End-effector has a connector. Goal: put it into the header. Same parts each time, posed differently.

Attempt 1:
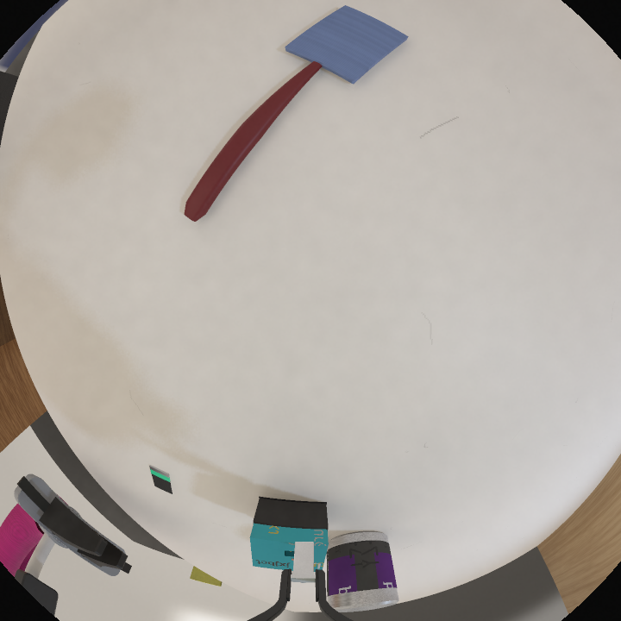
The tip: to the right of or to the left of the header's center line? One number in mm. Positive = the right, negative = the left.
5.2

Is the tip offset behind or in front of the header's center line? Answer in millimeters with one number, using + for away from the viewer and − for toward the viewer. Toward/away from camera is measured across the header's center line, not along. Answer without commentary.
-11.7

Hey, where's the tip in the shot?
[304, 543]

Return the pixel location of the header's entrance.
[293, 554]

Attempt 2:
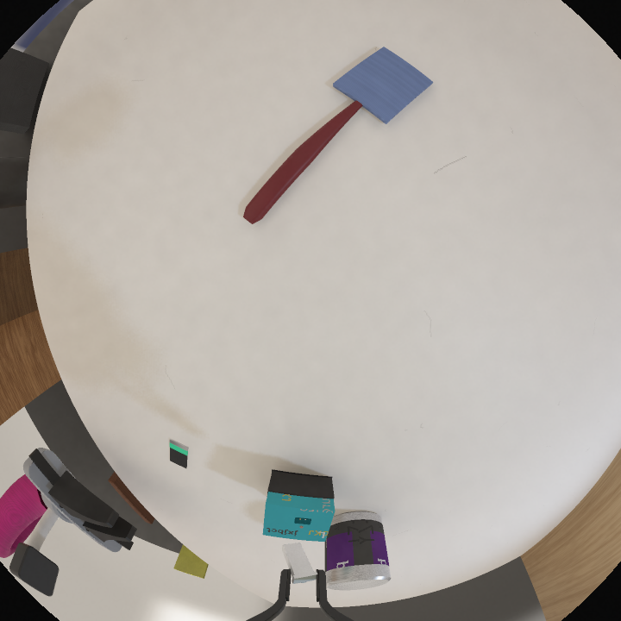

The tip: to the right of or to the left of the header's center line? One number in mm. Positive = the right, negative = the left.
-5.4

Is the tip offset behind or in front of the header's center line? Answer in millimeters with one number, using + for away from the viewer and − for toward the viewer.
-5.4

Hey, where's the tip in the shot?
[290, 546]

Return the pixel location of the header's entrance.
[302, 521]
